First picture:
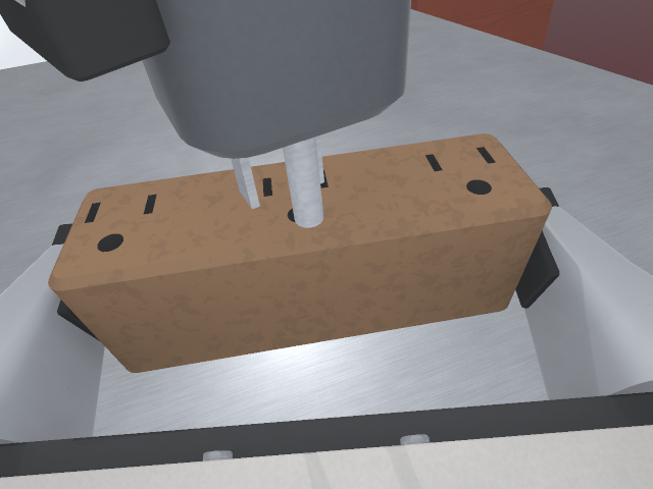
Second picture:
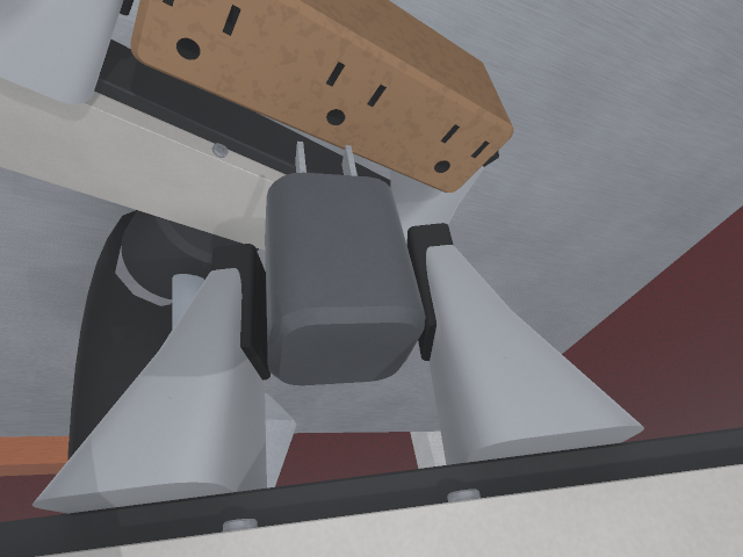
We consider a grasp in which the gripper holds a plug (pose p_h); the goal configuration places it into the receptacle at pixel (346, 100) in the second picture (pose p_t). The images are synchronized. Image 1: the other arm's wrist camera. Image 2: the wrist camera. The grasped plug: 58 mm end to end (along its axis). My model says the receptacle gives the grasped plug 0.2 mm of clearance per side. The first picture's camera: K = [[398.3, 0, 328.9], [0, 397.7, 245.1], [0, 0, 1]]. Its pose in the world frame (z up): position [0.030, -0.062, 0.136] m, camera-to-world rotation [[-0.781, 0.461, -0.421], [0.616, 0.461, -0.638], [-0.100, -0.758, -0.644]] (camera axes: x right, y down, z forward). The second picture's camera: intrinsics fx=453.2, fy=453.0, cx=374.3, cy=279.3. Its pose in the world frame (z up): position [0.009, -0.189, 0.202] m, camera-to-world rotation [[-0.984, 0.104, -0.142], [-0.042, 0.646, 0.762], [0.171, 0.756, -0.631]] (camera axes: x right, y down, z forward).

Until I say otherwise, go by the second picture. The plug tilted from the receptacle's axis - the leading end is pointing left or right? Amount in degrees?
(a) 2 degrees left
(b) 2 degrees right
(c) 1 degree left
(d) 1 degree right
a

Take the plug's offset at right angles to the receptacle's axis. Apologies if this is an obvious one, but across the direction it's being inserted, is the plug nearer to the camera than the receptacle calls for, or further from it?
further

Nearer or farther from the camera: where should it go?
nearer

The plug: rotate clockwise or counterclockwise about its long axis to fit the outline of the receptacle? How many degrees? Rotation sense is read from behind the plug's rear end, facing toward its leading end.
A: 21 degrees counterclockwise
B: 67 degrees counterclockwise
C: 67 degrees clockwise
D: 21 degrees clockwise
D

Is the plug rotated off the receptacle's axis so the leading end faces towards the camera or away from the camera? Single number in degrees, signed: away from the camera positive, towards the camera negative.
2
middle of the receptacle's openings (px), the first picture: [297, 196]
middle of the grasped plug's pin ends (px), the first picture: [294, 202]
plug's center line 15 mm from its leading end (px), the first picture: [281, 122]
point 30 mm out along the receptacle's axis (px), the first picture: [274, 57]
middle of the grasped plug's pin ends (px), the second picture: [320, 167]
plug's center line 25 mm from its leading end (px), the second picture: [329, 234]
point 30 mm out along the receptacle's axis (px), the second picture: [358, 178]
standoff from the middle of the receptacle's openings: 11.1 mm
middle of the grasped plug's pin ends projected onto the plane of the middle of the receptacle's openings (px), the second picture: [318, 141]
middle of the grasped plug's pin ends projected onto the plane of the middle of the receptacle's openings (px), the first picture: [301, 246]

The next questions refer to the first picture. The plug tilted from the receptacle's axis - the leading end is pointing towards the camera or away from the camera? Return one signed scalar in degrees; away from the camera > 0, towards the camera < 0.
-3

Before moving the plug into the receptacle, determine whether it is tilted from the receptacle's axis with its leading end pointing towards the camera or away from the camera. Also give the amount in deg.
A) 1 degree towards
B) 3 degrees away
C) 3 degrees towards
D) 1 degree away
C
